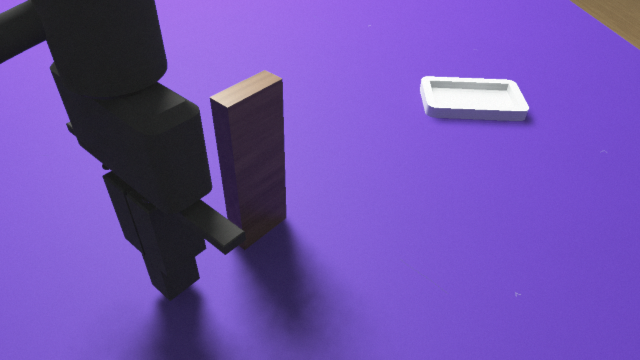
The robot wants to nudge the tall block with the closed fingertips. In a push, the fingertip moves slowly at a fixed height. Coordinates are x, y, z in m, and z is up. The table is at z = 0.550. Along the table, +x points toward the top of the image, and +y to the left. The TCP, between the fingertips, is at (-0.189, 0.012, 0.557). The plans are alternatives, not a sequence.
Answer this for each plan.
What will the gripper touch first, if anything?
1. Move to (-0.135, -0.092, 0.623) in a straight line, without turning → The tall block
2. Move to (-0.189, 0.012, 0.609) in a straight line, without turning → Nothing
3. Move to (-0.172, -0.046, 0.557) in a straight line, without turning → The tall block
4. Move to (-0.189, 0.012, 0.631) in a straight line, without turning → Nothing
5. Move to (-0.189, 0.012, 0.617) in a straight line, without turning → Nothing
